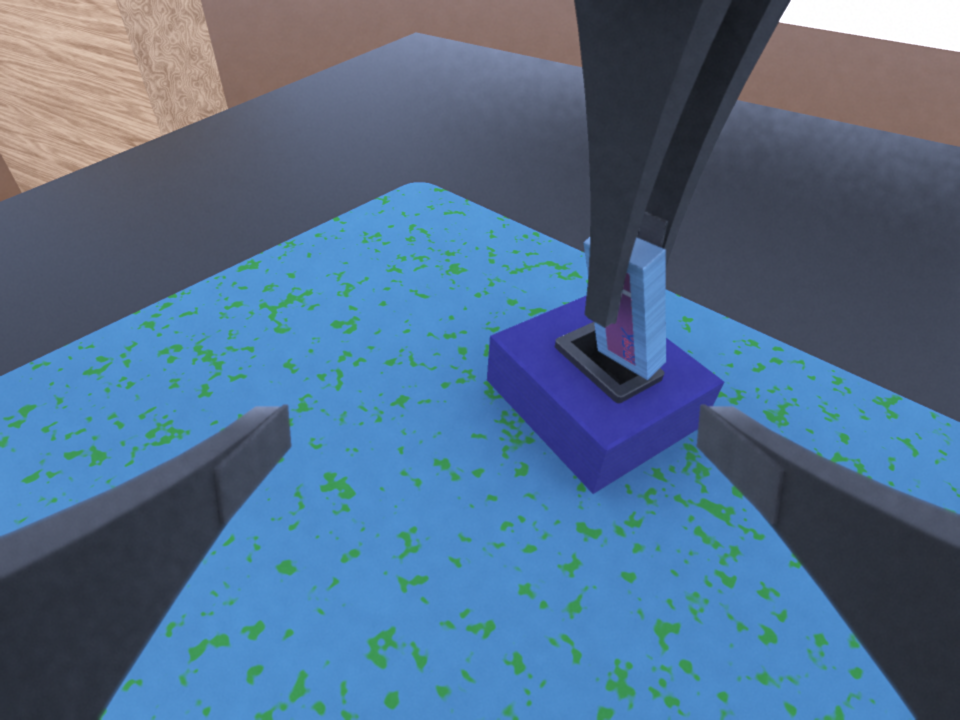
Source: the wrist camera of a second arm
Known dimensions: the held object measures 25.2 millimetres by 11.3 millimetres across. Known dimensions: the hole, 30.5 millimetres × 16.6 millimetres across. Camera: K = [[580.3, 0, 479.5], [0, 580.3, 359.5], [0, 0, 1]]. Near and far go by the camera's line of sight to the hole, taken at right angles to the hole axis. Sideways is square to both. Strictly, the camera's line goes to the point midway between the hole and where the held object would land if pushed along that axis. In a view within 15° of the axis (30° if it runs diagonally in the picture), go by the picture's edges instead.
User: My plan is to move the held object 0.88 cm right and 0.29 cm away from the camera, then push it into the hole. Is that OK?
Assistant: Not yet. That move goes the wrong way. Swing the held object's top 13° right and 12° away from the camera, pivoting on its tip. Turn it 7° clockwise, as seen from its top. Shift the held object 0.88 cm left and 0.29 cm away from the camera. Then guide it straight in.
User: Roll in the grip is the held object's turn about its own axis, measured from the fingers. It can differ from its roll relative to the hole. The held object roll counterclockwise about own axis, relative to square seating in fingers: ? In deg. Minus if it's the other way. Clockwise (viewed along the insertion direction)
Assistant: -1
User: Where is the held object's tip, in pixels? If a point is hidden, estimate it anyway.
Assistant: (631, 356)
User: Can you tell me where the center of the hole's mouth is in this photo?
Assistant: (608, 355)
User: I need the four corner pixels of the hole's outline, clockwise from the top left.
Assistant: (570, 341), (598, 328), (649, 369), (620, 385)
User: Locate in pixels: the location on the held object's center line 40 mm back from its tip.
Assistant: (626, 286)
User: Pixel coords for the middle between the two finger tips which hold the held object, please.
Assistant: (621, 307)
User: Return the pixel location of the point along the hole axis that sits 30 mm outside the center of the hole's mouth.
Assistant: (624, 298)
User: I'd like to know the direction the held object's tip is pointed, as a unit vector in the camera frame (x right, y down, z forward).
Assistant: [0.24, 0.63, 0.74]
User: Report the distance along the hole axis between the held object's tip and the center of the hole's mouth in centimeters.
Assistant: 0.50 cm
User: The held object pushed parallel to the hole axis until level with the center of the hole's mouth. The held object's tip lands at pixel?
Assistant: (628, 365)
